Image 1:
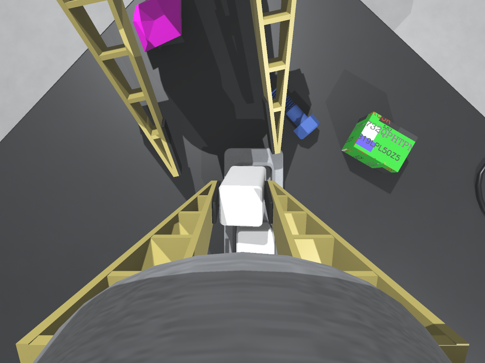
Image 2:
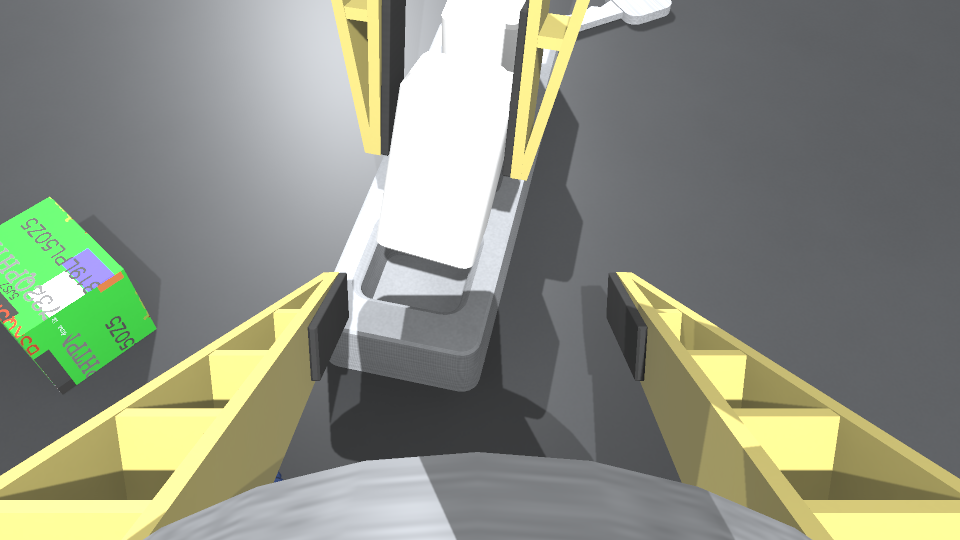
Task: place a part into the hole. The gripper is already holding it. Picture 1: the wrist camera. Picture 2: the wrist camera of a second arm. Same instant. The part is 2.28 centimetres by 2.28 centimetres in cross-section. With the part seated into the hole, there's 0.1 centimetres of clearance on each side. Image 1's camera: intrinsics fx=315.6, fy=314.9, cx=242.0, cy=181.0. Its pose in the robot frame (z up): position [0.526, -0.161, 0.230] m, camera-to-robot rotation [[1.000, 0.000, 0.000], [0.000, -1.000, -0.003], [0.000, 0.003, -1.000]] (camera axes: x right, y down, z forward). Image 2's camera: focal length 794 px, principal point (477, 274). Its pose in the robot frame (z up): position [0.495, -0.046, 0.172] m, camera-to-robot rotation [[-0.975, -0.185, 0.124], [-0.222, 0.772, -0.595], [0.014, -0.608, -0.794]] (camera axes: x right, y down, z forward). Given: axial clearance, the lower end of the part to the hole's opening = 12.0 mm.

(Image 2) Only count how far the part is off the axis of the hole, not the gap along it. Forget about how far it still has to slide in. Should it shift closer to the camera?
No
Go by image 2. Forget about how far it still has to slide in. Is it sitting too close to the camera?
Yes
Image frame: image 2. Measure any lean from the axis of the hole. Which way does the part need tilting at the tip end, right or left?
Right
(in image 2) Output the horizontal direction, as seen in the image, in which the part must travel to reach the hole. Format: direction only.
left
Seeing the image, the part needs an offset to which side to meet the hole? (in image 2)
The left
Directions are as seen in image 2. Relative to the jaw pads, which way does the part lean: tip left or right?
Left
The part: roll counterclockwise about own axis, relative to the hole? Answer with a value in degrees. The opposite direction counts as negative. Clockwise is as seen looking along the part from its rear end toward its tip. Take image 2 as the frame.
0
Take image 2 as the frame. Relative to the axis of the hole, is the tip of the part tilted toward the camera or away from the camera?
Toward
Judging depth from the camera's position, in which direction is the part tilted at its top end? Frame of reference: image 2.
Away from the camera's position
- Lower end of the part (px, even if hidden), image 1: (248, 183)
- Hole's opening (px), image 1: (253, 183)
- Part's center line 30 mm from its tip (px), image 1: (242, 200)
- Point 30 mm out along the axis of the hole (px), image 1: (255, 184)
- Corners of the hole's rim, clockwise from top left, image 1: (235, 165), (272, 165), (272, 202), (235, 202)
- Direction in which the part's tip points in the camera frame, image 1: [0.12, -0.31, 0.94]
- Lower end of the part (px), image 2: (433, 234)
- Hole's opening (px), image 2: (419, 261)
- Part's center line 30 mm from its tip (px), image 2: (456, 119)
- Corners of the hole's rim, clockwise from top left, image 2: (385, 215), (479, 233), (456, 310), (356, 290)
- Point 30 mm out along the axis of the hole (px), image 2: (413, 175)
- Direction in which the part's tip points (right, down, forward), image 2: [-0.20, 0.79, 0.58]
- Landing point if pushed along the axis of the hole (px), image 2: (434, 265)
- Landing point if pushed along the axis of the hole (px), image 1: (247, 182)
